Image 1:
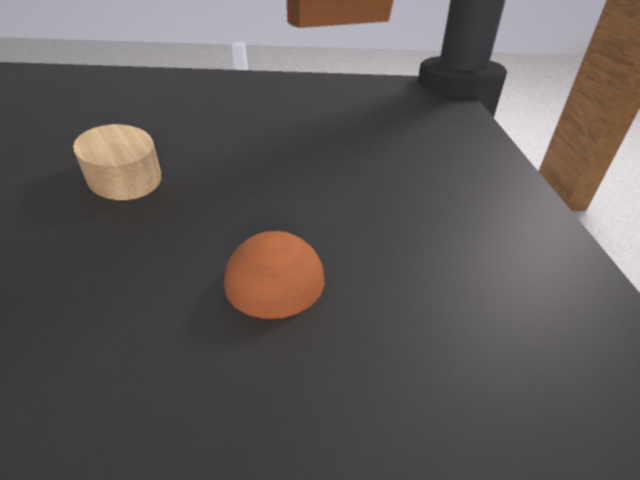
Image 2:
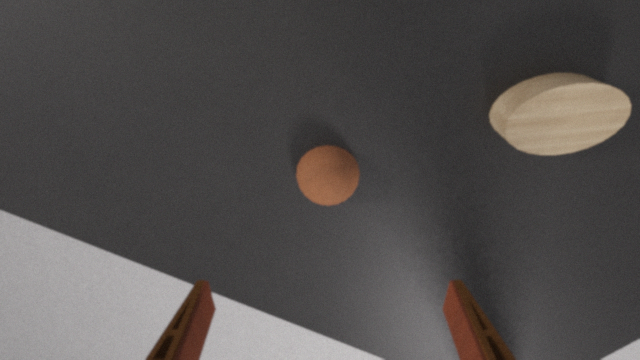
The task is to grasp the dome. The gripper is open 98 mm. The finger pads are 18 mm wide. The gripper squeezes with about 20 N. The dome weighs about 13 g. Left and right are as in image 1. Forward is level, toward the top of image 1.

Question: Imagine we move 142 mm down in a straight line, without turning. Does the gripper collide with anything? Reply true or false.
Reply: true
